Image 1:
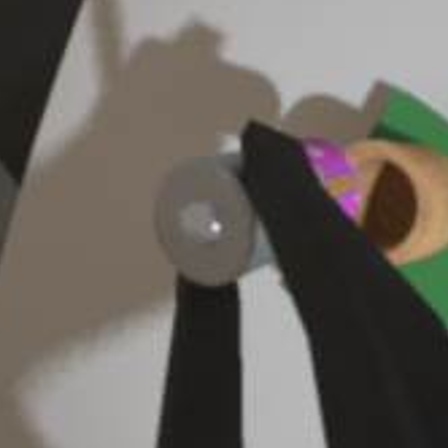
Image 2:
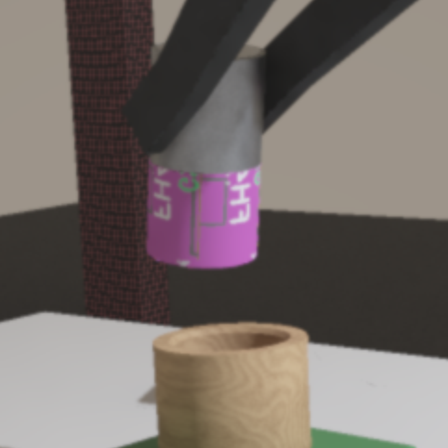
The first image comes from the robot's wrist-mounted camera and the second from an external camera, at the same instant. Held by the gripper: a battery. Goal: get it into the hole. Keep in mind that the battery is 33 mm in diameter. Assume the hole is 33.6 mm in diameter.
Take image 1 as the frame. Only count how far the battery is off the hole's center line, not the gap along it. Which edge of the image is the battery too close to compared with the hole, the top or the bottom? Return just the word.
top

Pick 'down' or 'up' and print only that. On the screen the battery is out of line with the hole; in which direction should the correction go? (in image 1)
down

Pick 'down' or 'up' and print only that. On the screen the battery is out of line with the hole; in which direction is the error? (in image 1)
up

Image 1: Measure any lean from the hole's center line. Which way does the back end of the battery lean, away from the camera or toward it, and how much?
Toward the camera, 5 degrees.

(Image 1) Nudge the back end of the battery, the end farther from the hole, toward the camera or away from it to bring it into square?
Away from it

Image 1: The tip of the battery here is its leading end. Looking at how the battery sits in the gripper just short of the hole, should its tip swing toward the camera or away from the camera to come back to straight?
Its tip should swing 5° toward the camera.

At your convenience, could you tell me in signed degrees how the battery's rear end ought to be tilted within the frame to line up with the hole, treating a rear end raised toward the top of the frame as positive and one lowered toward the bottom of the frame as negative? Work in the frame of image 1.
+8°

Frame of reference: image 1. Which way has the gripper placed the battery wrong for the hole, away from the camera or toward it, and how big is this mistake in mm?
Away from the camera, 7.6 mm.

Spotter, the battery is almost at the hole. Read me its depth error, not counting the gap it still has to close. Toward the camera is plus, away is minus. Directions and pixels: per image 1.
-7.6 mm

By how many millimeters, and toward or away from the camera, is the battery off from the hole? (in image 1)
7.6 mm away from the camera.
